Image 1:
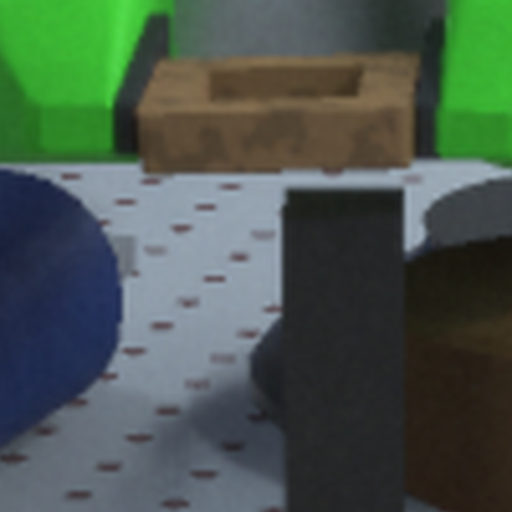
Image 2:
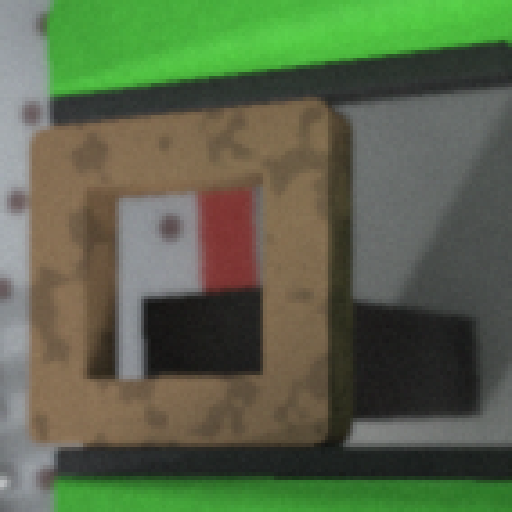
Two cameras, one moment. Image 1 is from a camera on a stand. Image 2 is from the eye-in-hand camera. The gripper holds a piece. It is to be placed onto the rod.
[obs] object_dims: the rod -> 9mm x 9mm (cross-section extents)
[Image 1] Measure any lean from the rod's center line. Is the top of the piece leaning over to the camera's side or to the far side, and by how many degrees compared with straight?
To the far side, 2 degrees.
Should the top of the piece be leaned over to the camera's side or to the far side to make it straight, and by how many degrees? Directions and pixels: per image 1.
To the camera's side, 2 degrees.
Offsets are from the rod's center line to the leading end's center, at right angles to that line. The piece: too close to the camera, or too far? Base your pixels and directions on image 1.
Too far
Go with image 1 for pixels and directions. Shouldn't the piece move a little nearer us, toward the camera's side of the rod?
Yes
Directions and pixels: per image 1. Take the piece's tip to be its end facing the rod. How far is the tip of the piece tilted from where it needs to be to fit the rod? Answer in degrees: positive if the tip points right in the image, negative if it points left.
+2°
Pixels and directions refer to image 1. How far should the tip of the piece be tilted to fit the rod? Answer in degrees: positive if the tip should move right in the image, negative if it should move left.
-2°
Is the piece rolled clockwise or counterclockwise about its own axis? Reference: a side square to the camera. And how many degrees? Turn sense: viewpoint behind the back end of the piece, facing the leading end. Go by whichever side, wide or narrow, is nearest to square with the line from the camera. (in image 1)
4° clockwise
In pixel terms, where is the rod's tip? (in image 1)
[343, 202]
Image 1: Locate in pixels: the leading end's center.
[284, 144]
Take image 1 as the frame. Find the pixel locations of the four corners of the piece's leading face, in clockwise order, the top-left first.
[162, 119], [423, 112], [412, 170], [139, 177]
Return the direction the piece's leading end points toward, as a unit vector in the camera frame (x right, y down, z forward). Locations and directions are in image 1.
[0.03, 0.92, 0.40]
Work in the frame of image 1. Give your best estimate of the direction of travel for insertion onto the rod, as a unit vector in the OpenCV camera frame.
[-0.01, 0.91, 0.42]
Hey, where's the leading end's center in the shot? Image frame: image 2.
[203, 286]
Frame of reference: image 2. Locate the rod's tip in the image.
[203, 360]
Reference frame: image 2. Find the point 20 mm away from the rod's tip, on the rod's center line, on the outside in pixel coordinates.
[39, 352]
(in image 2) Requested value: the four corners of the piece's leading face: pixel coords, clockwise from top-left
[65, 142], [354, 113], [354, 445], [63, 446]
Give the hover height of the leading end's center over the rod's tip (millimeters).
3.8
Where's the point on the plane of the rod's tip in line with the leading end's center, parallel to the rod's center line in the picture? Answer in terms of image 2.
[229, 290]
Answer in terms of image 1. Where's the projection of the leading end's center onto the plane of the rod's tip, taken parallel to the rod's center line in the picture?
[285, 194]
